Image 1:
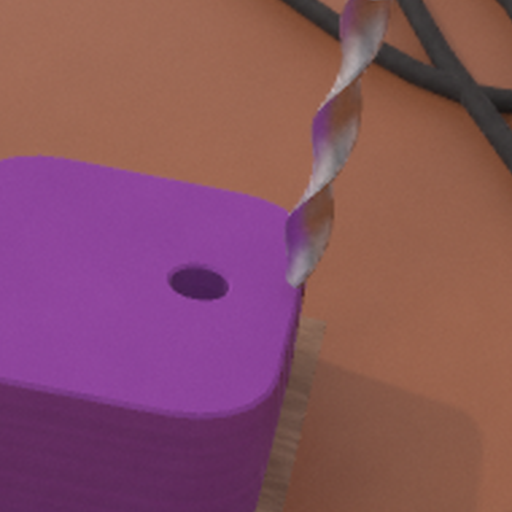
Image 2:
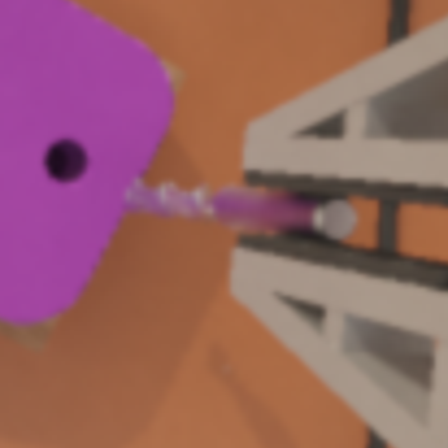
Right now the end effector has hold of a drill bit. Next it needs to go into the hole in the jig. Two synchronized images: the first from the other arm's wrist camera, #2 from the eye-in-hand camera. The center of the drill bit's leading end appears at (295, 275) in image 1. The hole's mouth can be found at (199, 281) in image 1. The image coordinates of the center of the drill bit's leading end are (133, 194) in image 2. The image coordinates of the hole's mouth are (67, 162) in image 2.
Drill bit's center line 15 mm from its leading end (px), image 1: (331, 144)
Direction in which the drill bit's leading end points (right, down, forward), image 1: [-0.25, 0.86, 0.45]
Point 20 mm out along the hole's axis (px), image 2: (102, 165)
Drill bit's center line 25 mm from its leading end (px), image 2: (206, 203)
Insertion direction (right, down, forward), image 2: [-0.38, -0.06, 0.92]
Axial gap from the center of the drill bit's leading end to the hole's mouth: 2.8 mm
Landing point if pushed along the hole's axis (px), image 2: (128, 194)
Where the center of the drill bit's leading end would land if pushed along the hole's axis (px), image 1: (291, 298)
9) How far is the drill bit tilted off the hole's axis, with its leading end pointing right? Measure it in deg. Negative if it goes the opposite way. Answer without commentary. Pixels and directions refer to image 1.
-5
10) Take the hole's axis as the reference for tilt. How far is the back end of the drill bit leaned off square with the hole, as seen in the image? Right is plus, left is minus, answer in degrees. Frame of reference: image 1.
5°
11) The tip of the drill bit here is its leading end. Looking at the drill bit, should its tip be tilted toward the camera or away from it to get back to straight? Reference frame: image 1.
away
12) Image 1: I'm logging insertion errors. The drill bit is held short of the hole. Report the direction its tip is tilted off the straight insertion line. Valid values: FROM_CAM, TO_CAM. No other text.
TO_CAM
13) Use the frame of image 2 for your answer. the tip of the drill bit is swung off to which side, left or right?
left
